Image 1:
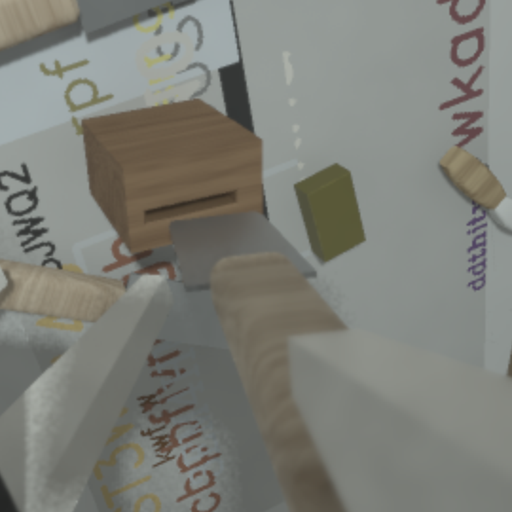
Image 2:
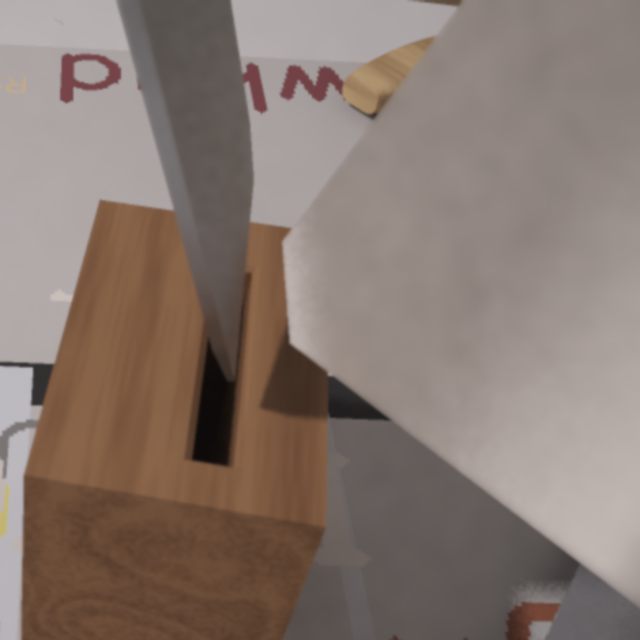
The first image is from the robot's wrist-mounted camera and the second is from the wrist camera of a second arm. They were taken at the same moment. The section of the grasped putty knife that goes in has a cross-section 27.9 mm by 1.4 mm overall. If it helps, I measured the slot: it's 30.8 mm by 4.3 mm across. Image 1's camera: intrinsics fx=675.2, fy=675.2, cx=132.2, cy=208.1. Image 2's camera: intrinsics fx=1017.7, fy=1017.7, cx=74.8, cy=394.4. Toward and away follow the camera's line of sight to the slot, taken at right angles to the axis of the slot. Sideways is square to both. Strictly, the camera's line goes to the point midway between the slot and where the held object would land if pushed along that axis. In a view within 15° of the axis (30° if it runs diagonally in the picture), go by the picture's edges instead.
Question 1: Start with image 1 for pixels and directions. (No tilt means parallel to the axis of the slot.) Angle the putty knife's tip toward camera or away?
toward
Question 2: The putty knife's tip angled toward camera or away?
away
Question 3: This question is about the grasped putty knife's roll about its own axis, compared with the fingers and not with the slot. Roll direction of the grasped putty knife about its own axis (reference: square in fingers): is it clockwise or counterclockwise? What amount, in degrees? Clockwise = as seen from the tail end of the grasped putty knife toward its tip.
0°
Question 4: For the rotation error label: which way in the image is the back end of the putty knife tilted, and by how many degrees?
Left, 4°
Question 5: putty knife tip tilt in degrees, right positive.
4
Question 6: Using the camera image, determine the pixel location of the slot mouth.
(192, 207)
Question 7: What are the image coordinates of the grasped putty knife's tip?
(213, 217)
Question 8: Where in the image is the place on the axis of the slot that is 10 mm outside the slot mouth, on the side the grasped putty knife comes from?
(205, 220)
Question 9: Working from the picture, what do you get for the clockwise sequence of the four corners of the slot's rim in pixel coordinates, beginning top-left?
(146, 211), (236, 191), (237, 203), (147, 224)
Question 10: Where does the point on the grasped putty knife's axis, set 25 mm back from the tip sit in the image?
(224, 236)
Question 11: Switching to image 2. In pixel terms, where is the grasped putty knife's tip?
(241, 275)
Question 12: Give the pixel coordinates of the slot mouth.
(225, 353)
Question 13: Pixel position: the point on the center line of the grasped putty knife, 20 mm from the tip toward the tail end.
(215, 146)
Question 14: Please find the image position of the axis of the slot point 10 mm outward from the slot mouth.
(240, 284)
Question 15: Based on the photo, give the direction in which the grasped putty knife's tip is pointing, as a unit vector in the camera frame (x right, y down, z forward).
[0.25, 0.48, 0.84]
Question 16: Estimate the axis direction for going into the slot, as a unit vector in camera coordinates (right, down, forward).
[-0.05, 0.68, 0.73]
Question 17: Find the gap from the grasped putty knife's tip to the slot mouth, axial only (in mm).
8.7
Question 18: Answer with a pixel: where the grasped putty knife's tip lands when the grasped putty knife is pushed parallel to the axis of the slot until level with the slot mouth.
(228, 334)
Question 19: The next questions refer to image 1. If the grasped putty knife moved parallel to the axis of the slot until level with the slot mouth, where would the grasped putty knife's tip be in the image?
(201, 205)
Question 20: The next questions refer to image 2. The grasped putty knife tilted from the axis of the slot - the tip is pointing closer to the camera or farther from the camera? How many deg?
17° farther
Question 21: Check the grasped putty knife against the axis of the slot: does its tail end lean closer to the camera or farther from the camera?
closer
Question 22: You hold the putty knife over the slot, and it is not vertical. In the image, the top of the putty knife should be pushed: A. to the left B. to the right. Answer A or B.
B
